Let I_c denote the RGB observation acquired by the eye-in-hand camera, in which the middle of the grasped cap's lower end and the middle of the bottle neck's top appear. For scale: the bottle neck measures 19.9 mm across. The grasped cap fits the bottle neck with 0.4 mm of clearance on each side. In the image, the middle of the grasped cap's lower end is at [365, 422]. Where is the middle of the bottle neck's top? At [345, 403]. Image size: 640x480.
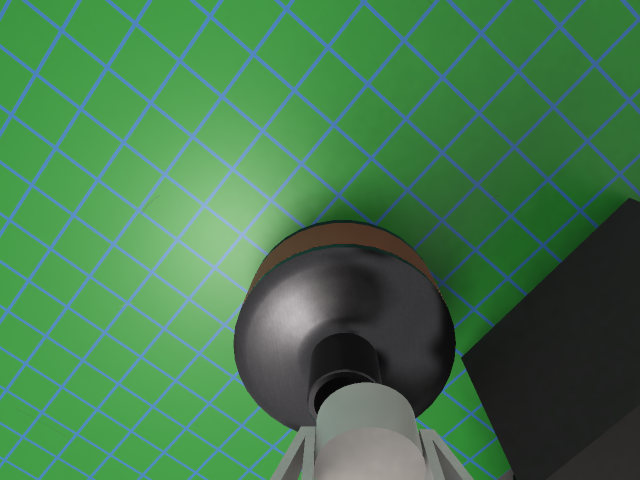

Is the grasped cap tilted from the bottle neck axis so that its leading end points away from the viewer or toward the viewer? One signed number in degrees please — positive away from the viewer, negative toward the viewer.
-1
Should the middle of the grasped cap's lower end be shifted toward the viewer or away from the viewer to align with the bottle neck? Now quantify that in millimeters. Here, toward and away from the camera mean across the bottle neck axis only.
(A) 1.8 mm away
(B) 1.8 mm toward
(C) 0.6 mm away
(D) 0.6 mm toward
D
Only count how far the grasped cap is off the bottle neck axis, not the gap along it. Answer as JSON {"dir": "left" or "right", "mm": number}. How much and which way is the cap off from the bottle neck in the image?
{"dir": "right", "mm": 4.7}
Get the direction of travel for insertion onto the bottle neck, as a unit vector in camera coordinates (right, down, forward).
[0.02, -0.33, 0.94]
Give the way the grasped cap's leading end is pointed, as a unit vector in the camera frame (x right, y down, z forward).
[0.03, -0.35, 0.93]
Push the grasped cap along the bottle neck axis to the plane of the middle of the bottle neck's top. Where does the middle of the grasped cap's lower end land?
[364, 404]
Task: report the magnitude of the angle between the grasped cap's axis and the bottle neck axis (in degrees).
1°
